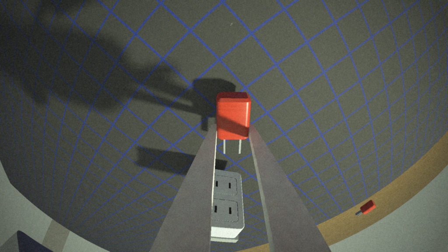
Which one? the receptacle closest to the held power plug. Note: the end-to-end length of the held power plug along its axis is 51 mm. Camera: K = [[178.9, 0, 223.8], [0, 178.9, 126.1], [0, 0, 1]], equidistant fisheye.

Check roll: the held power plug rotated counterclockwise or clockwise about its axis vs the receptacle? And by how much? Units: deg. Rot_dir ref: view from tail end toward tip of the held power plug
clockwise, 0.4°
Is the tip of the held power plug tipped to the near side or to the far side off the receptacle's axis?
near side
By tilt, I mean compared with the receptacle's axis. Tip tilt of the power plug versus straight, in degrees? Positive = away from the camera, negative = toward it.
-3.0°
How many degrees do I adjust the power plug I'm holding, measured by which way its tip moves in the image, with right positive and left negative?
-14.3°
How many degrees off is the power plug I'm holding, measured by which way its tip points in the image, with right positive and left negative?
14.3°
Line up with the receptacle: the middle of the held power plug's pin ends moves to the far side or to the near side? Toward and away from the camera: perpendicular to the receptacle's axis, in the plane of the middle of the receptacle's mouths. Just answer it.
near side
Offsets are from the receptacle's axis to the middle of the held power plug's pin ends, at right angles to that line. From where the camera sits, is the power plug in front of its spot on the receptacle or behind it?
behind
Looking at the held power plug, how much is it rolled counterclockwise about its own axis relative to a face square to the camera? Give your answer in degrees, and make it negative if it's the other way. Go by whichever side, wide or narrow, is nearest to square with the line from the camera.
+3.0
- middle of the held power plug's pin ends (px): (231, 151)
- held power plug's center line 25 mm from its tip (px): (232, 126)
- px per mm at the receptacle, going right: 1.0
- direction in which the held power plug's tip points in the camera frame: [0.00, 0.87, 0.48]
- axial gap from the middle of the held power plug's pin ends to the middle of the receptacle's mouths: 36 mm
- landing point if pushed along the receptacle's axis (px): (222, 177)
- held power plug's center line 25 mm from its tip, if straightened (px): (240, 128)
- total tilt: 14.6°
